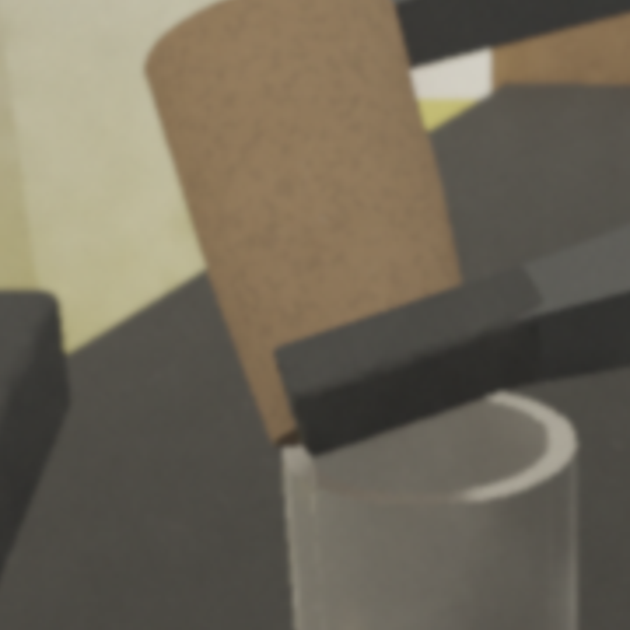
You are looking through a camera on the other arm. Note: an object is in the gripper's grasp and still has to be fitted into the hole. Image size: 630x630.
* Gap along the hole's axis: 7.0 mm
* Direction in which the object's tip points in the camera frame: [0.28, 0.94, -0.18]
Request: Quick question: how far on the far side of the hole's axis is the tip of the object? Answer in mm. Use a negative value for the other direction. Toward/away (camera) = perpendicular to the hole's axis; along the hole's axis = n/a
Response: -8.3
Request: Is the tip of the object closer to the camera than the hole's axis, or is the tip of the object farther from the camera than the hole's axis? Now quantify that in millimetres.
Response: 8.3 mm closer
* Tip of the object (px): [378, 415]
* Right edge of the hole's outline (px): [550, 435]
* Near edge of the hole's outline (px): [433, 493]
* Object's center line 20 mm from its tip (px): [329, 247]
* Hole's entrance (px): [428, 440]
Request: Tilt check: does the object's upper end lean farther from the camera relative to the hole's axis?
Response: Yes
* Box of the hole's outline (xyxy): [306, 395, 551, 494]
